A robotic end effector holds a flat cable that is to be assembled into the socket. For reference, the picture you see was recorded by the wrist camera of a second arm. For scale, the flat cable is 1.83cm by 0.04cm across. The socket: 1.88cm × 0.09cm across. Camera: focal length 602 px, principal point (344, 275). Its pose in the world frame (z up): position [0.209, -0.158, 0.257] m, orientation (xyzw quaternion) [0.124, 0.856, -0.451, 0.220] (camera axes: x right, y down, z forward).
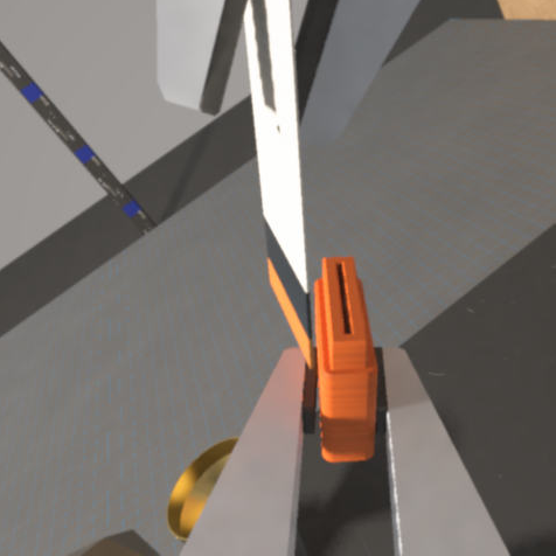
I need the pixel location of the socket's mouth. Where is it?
(343, 294)
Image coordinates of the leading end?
(290, 320)
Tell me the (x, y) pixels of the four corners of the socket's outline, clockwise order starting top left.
(336, 262), (342, 262), (351, 332), (345, 333)
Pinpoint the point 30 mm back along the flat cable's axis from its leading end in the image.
(268, 64)
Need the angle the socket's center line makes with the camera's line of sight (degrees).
54°
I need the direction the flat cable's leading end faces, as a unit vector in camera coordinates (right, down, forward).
[0.02, 0.84, 0.54]
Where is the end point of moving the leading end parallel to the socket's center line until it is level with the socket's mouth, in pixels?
(293, 383)
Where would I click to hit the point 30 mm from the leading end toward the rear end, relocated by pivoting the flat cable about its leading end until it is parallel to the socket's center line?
(275, 65)
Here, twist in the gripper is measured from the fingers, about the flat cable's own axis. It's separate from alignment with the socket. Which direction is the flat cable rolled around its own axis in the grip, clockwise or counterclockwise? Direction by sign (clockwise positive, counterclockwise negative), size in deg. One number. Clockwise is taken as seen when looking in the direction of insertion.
-12
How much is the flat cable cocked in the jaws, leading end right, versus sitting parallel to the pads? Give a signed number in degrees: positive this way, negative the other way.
21
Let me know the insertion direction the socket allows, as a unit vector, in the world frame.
[0.49, 0.01, -0.87]
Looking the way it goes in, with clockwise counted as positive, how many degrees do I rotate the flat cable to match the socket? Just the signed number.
+15
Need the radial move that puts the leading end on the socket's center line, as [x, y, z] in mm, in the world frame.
[-5.7, -19.6, -3.4]
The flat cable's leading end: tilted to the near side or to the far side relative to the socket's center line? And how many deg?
Near side, 1°
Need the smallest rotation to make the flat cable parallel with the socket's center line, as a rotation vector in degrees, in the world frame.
[-1, -1, -1]
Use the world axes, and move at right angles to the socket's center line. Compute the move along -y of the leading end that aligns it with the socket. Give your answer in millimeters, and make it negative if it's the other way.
19.6
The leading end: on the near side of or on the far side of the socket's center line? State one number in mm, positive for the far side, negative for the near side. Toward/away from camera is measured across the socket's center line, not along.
-19.4
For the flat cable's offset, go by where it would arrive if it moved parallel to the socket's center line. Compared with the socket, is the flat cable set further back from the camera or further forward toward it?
Further forward
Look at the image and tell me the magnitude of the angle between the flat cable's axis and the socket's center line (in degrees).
2°
